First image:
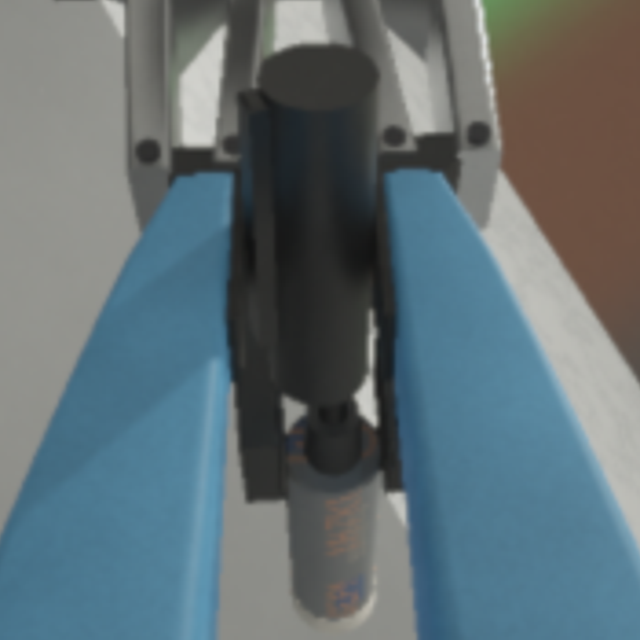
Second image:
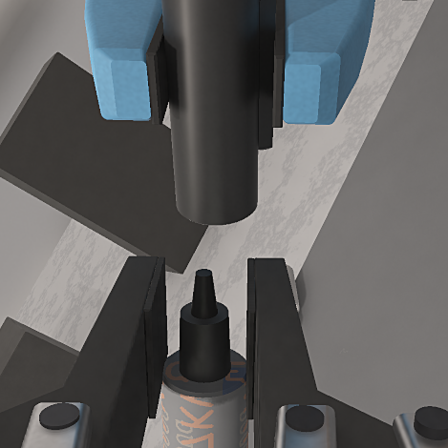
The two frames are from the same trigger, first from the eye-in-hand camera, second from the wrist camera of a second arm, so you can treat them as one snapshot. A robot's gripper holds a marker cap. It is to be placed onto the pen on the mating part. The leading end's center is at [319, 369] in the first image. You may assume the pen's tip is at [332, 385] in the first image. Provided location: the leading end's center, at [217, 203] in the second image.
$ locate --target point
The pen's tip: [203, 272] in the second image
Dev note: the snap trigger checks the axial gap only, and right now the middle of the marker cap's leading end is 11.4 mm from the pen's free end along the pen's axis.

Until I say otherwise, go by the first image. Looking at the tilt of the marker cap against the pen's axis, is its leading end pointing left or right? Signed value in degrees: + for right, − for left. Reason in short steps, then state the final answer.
Leading end at [319, 369]
50 mm back along its center line: [318, 76]
If it were straight, that would be at [315, 127]
The difference has a component of 3.1 px right
At about 8.87 px/mm, that's 3.1 / 8.87 = 0.3 mm
Its tail end leans asin(0.3 / 50) = 0° that way
Answer: 0

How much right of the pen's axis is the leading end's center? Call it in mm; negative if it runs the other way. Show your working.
Leading end at [319, 369], pen at [332, 385]
Gap along the axis ≈ 11.4 mm
Pushed straight on, it lands at [320, 409]
Its miss has a component of 12.9 px left
Scale that way ≈ 6.57 px/mm
Offset = 12.9 / 6.57 = 2.0 mm
Answer: -2.0

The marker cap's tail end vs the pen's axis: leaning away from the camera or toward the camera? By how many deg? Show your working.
Leading end at [319, 369]
50 mm back along its center line: [318, 76]
If it were straight, that would be at [315, 127]
The difference has a component of 56.0 px away from the camera
At about 6.35 px/mm, that's 56.0 / 6.35 = 8.8 mm
Its tail end leans asin(8.8 / 50) = 10° that way, so its leading end points toward the camera
Answer: away, 10°

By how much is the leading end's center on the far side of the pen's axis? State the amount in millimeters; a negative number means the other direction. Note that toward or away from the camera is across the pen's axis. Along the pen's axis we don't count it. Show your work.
The first image: leading end at [319, 369], pen at [332, 385]
The second image: leading end at [217, 203], pen at [203, 272]
Let g be the gap along the axis, d the offset away from the first image's camera, and s the offset to the right in the first image
s ≈ -2.0 mm
In the first image it looks 2.2 mm out along the axis: 0.51 g + 0.86 d + 0.01 s = 2.2
In the second image it looks 12.0 mm out along the axis: 0.89 g - 0.46 d + 0.05 s = 12.0
Solving: g = 11.4 mm, d = -4.2 mm
Answer: -4.2

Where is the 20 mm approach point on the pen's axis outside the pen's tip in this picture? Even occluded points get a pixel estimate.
[332, 310]

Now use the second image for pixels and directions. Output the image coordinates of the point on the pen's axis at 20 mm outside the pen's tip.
[202, 164]

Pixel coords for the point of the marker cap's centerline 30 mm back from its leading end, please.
[211, 33]

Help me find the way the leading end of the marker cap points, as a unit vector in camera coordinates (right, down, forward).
[0.00, 0.80, 0.60]

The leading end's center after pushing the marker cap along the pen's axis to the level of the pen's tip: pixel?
[217, 262]
